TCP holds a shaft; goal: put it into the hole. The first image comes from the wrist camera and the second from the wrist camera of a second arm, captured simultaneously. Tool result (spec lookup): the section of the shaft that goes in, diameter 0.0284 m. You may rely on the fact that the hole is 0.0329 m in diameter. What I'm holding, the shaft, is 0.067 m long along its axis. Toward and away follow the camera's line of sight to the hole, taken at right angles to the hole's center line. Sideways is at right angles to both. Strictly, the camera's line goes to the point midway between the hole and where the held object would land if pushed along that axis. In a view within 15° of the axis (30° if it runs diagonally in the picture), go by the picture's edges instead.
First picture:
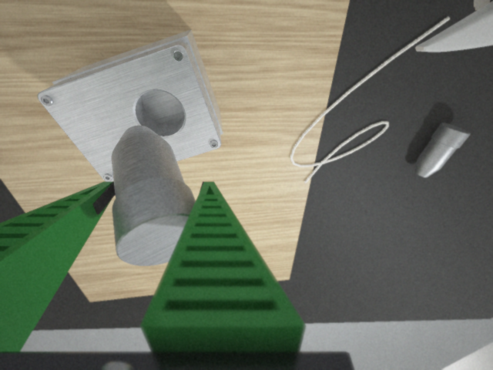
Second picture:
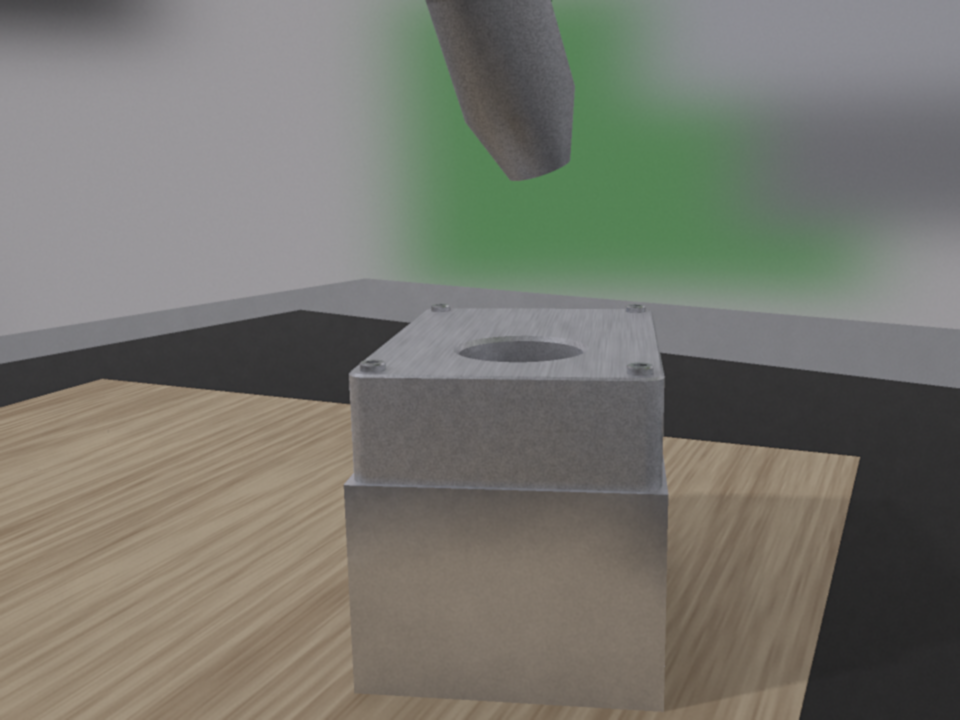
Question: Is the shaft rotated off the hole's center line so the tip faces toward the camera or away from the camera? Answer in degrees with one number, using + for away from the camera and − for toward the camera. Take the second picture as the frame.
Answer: 12

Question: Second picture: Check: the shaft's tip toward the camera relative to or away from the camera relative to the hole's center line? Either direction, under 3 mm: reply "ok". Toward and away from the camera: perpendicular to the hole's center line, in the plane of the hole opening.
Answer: ok
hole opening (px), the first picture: [160, 115]
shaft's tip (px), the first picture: [139, 138]
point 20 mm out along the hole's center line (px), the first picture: [155, 126]
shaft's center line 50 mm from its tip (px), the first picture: [156, 208]
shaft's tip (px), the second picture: [539, 168]
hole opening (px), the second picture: [520, 348]
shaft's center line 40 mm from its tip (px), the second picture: [491, 9]
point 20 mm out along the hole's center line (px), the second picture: [519, 272]
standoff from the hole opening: 4.61 cm
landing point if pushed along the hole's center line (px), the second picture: [540, 347]
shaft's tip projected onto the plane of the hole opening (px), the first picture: [154, 109]
